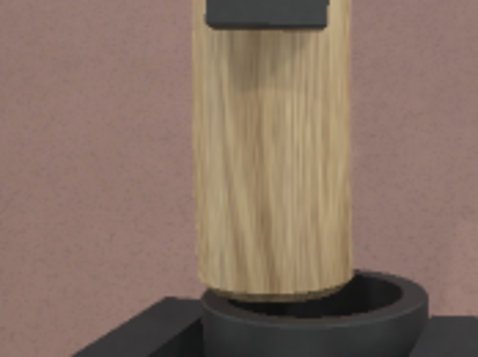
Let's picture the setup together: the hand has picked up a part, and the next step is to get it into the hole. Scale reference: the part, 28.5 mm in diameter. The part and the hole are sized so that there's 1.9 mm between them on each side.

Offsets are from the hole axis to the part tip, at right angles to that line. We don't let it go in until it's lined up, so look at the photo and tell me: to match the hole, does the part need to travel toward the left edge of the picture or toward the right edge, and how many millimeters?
Toward the right edge, 7 mm
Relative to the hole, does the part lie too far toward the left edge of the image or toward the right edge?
It lies too far toward the left edge.
